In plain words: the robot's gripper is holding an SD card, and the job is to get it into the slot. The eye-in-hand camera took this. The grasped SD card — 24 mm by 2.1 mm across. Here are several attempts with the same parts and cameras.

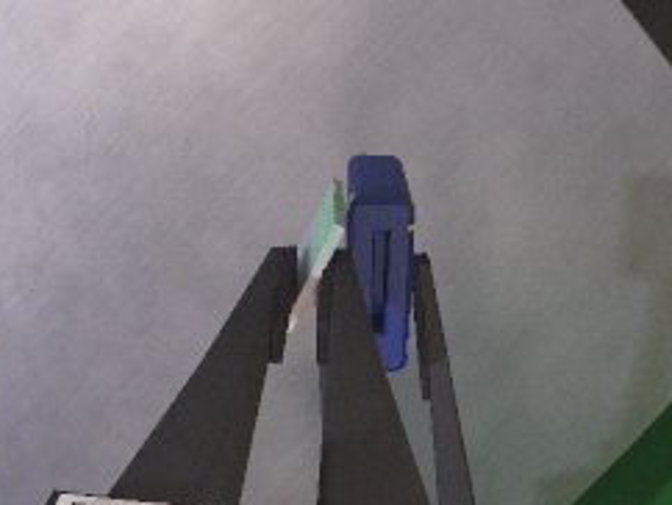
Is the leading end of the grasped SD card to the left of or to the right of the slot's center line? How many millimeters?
14.6 mm left

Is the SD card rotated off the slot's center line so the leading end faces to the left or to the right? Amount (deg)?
1 degree left

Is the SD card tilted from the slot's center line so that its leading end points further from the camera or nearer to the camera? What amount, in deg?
2 degrees nearer

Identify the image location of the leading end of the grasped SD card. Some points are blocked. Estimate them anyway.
(313, 227)

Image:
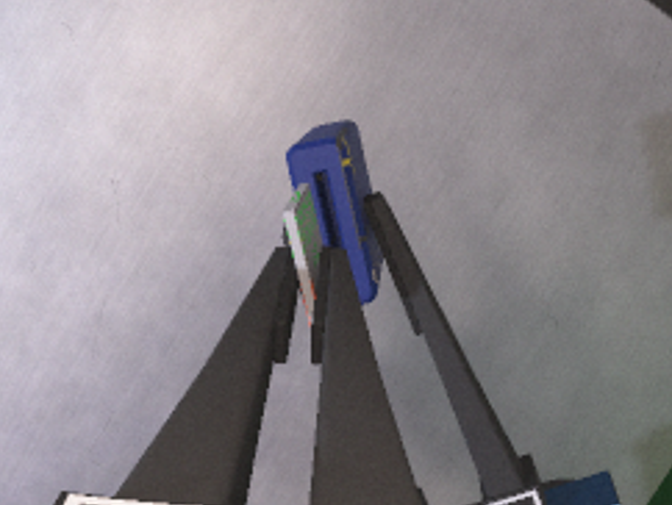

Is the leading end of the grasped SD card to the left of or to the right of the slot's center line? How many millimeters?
1.1 mm left

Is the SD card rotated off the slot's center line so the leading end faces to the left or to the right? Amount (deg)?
2 degrees left

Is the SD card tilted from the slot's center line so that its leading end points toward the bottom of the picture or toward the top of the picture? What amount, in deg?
0 degrees

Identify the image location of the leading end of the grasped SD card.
(316, 235)
